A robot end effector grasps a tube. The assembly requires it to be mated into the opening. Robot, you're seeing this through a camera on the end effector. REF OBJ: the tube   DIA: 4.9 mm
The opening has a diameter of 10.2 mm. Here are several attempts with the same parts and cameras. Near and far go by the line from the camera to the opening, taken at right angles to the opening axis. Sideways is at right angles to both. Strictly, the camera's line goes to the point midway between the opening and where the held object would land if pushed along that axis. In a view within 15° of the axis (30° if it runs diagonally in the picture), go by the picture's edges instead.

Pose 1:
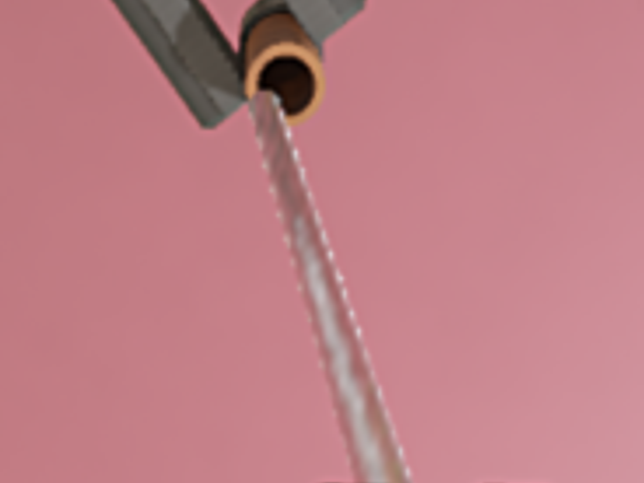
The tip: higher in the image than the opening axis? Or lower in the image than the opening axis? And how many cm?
0.1 cm lower

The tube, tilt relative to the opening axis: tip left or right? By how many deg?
4° left
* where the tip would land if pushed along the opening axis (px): (262, 90)

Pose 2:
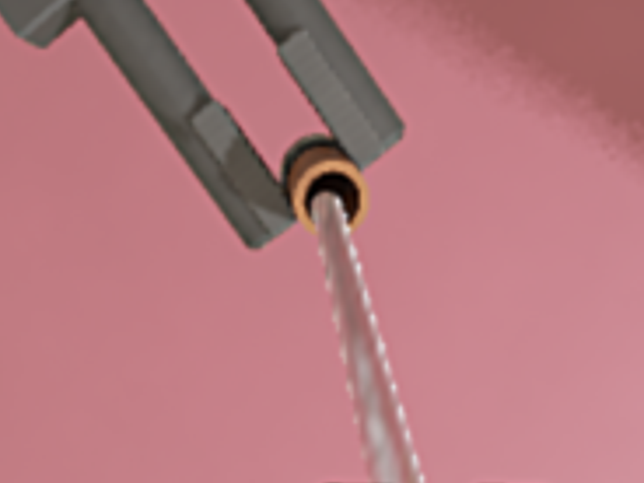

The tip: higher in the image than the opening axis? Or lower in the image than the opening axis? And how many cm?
0.0 cm

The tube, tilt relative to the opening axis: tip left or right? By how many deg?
0°
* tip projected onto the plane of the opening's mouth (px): (322, 200)

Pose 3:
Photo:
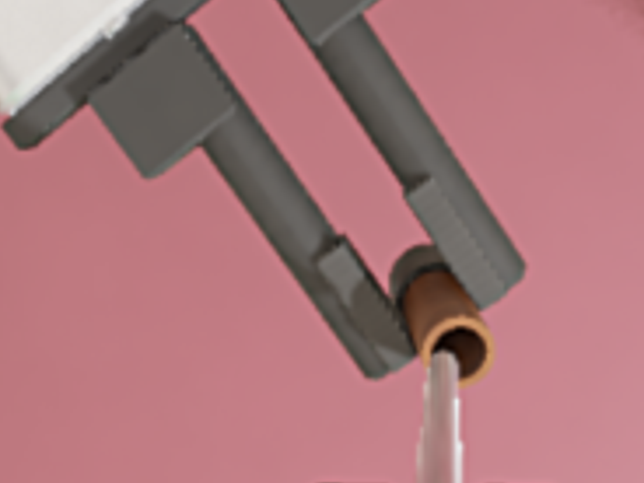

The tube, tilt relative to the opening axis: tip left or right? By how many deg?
3° right
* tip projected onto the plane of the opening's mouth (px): (437, 354)

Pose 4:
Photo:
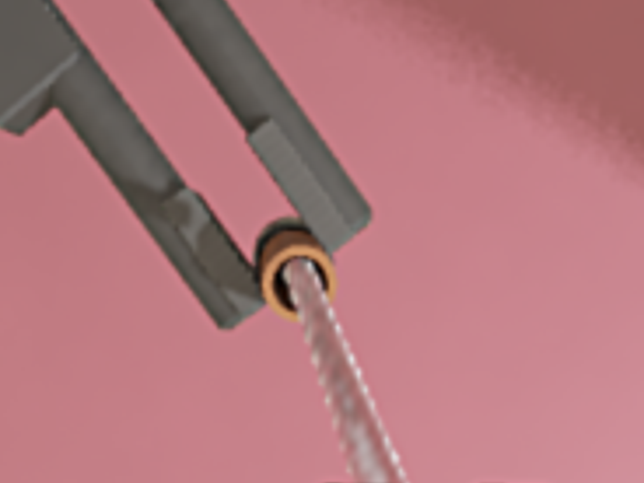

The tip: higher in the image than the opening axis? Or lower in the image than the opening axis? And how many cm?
0.3 cm higher

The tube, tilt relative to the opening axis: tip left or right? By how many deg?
2° left
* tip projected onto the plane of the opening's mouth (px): (297, 266)

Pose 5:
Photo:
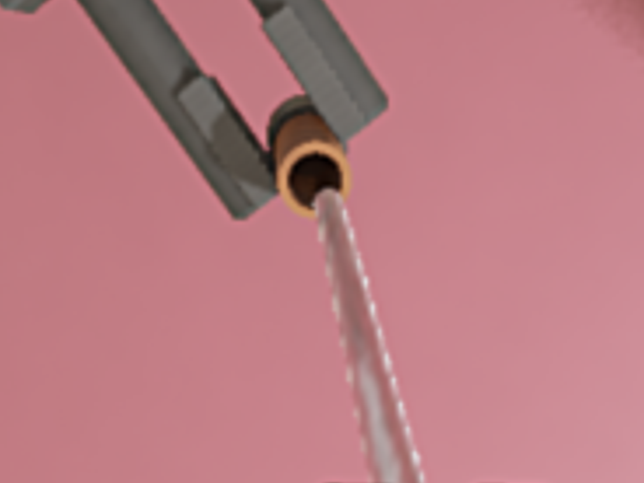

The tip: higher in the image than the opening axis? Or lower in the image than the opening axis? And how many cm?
0.0 cm

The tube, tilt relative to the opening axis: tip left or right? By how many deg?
0°
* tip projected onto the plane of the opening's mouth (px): (322, 182)

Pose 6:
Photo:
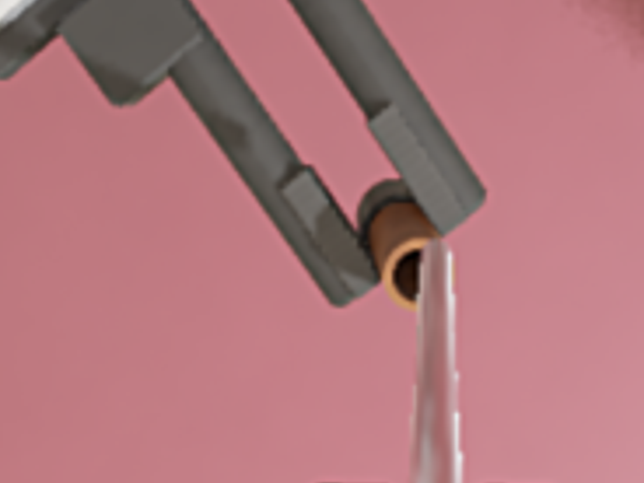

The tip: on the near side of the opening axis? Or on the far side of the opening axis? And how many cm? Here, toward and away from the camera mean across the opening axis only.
0.7 cm to the near side

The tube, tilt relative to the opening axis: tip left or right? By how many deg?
5° right
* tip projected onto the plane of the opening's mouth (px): (424, 230)

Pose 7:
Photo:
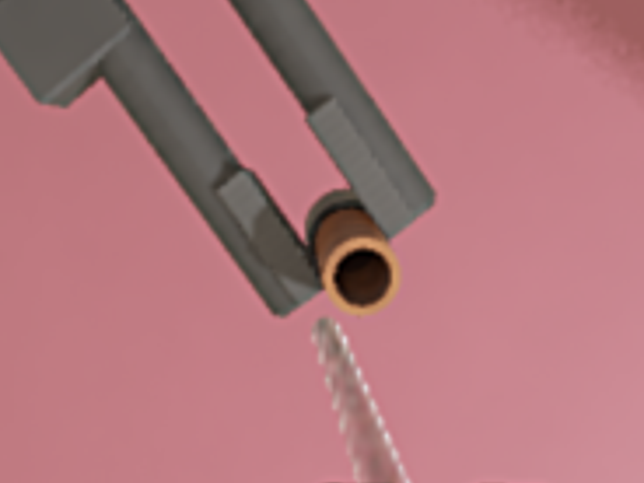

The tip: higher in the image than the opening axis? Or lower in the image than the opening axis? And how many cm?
0.9 cm lower
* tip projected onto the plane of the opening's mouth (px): (325, 330)

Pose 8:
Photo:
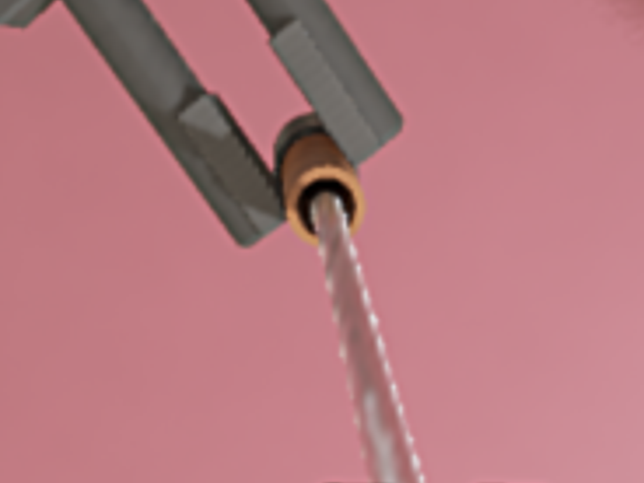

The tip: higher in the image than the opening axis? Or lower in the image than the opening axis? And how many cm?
0.0 cm

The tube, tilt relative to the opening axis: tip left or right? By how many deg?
0°
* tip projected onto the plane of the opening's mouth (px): (326, 207)
